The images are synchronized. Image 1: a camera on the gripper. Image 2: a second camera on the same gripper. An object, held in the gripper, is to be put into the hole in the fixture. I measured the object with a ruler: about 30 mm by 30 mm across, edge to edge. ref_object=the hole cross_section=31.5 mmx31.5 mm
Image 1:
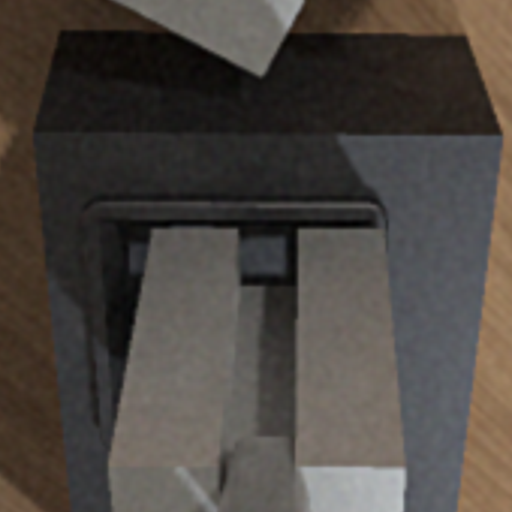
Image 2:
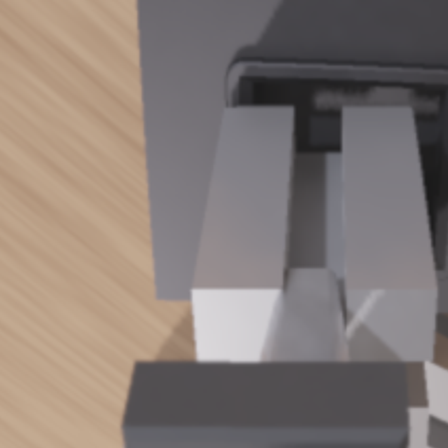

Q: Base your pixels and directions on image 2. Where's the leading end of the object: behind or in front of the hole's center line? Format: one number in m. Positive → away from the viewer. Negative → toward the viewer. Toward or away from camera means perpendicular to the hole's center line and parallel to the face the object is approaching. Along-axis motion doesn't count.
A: 0.0021
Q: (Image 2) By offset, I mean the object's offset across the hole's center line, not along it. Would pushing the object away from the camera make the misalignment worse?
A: Yes
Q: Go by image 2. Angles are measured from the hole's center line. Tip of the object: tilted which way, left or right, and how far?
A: 3° to the left
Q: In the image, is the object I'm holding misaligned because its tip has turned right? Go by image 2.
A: No
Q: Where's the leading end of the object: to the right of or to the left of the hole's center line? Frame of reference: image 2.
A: left
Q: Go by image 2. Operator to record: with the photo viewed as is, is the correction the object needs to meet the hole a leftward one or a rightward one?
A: Rightward
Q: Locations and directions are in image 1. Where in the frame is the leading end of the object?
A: (269, 328)
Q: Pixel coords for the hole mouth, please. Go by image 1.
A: (236, 336)
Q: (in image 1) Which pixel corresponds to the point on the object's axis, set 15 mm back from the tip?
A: (267, 389)
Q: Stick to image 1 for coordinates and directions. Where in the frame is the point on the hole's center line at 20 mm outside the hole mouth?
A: (236, 420)
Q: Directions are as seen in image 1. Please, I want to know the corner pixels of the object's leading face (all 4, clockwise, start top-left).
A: (153, 228), (384, 229), (375, 419), (166, 418)
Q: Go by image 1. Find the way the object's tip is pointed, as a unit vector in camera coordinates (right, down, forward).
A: [0.00, -0.63, 0.78]
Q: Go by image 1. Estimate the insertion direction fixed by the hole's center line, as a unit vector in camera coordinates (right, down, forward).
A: [-0.04, -0.63, 0.78]
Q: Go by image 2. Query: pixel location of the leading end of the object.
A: (318, 188)
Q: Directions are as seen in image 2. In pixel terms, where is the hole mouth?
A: (346, 177)
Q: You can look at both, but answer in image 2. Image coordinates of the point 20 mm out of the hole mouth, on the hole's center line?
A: (342, 240)
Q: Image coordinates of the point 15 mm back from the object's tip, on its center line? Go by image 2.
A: (317, 235)
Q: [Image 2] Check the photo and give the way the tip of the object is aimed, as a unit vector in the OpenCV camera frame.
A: [0.00, -0.60, 0.80]
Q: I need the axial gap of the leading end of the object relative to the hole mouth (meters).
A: 0.0008
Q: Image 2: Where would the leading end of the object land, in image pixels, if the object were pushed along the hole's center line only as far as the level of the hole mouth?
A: (318, 185)
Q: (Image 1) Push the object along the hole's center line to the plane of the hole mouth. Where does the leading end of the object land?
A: (269, 325)
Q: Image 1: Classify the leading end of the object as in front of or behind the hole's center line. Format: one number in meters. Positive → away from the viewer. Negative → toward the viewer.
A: -0.0017
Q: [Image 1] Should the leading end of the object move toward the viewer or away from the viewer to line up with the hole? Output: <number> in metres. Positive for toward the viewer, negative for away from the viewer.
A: -0.0017
